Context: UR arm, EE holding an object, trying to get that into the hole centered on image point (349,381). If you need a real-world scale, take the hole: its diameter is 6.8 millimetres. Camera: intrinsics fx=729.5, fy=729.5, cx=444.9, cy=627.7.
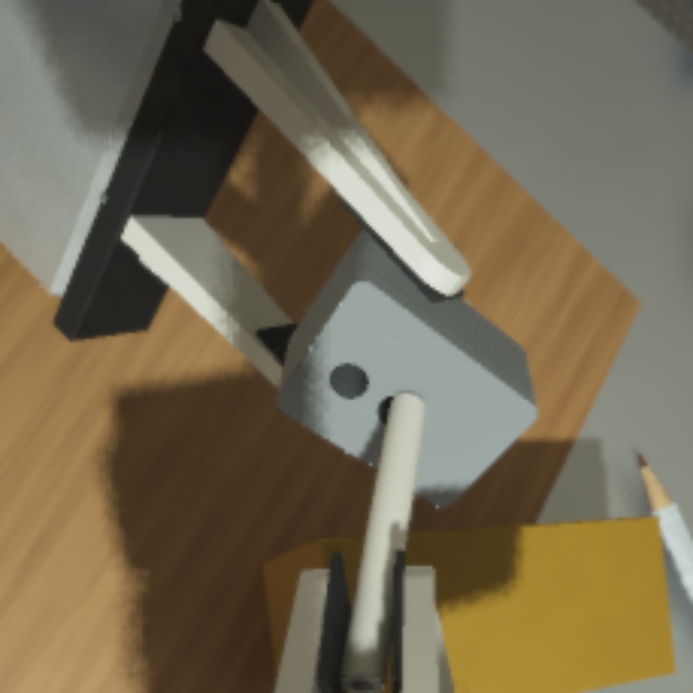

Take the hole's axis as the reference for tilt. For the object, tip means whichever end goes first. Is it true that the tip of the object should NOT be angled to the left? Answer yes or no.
no
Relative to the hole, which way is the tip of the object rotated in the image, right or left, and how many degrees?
Right, 5 degrees
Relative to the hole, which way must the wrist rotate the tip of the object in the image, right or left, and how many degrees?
Left, 5 degrees
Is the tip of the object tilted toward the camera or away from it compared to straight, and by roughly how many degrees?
Toward the camera, 9°
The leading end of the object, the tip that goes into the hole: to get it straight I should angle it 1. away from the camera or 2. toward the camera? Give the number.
1
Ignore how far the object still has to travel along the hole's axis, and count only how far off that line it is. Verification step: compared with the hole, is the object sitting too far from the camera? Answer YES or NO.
YES
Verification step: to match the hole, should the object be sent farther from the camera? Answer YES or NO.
NO
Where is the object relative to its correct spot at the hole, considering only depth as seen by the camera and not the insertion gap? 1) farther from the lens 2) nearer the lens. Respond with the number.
1
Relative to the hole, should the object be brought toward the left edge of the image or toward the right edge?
It should be brought toward the left edge.
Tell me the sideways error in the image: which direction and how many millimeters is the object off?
Right, 10.6 mm
